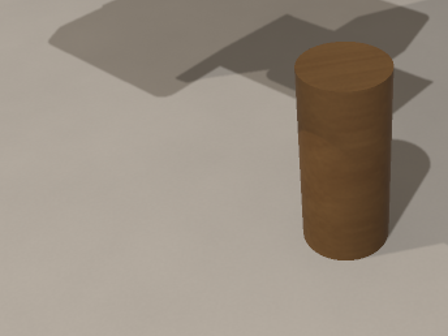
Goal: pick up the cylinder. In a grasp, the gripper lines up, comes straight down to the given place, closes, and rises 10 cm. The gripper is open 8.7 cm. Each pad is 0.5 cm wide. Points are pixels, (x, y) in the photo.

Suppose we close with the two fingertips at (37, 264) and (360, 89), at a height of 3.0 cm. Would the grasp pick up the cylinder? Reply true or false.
false
